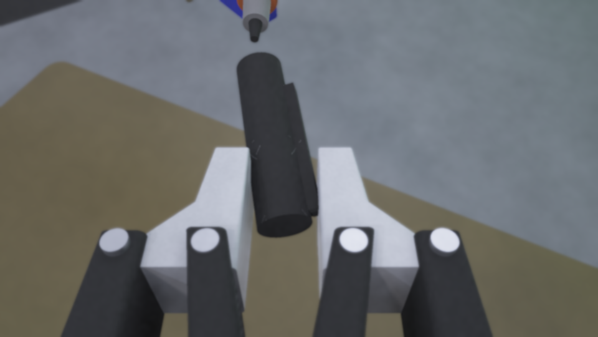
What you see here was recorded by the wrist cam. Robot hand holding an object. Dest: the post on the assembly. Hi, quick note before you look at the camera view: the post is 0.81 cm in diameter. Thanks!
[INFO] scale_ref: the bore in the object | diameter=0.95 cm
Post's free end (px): [254, 39]
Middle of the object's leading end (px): [258, 68]
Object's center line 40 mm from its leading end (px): [281, 207]
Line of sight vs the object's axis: 47°
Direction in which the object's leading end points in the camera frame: [-0.17, -0.85, 0.50]
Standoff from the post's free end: 12.9 mm
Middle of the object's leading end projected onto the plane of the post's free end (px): [261, 32]

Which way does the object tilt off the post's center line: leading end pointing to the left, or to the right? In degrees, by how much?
Left, 9°

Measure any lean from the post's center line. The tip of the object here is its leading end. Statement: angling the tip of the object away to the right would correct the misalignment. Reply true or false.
true

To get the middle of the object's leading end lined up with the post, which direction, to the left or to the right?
Left

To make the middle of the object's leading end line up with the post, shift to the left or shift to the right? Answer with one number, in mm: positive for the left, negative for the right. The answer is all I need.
1.7

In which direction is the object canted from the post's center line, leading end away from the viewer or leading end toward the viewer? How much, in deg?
Away, 1°

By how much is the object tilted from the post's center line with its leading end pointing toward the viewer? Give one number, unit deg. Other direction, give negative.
-1

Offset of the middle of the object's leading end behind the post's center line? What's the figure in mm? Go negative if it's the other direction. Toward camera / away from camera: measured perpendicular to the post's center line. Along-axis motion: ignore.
-2.8
